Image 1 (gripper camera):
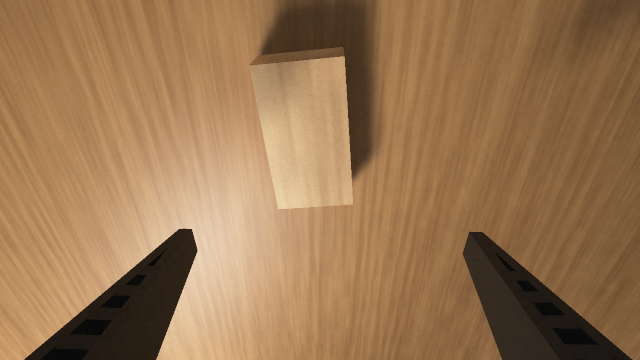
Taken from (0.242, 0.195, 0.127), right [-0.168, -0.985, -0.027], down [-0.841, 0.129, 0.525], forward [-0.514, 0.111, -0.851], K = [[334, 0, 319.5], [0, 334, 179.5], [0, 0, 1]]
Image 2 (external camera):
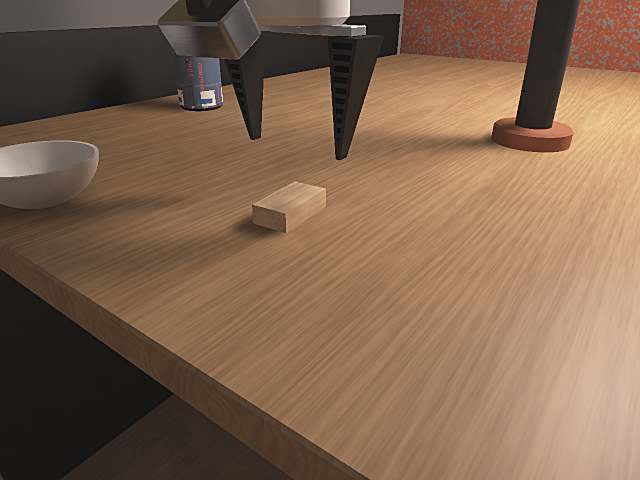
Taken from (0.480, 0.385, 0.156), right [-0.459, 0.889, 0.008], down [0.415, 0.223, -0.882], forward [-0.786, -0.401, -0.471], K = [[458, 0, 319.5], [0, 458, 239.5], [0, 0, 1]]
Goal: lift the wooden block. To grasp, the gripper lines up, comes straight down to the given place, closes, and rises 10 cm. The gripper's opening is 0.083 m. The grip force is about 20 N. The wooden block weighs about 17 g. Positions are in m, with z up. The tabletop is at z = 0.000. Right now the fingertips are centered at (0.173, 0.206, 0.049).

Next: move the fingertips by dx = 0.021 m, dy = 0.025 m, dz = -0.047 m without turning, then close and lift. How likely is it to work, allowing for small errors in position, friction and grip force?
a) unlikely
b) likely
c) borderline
b

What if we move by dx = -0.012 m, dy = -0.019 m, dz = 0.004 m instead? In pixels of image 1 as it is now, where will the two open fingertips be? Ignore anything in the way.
(262, 270) and (531, 273)

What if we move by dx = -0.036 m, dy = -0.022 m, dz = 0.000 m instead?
(288, 308) and (523, 312)

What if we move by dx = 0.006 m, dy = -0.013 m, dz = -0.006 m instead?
(234, 207) and (504, 209)

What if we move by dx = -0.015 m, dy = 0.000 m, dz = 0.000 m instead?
(211, 273) and (463, 276)
